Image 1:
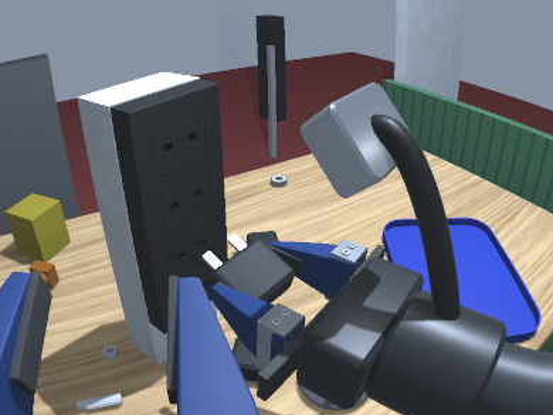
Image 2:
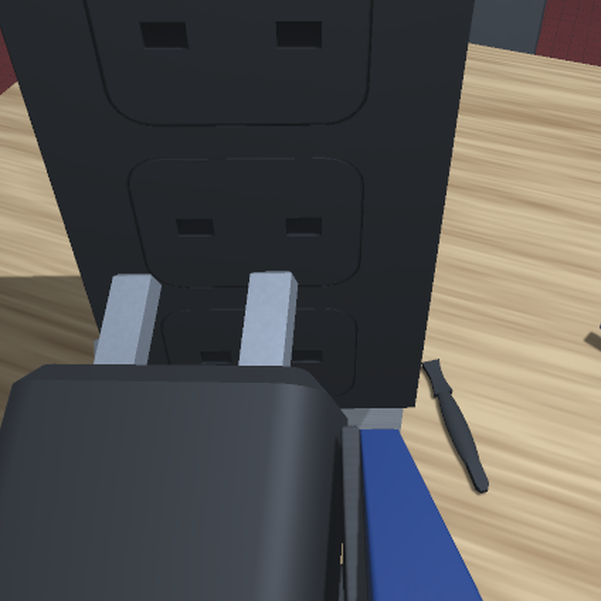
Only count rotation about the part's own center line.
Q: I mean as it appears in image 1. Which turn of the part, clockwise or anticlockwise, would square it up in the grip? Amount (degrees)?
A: Clockwise, 12 degrees

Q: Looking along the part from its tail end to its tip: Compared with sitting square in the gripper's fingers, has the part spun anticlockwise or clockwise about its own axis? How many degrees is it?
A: Anticlockwise, 12 degrees

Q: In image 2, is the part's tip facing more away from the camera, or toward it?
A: Away

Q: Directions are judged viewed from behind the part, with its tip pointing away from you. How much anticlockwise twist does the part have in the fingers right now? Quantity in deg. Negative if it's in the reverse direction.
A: 12
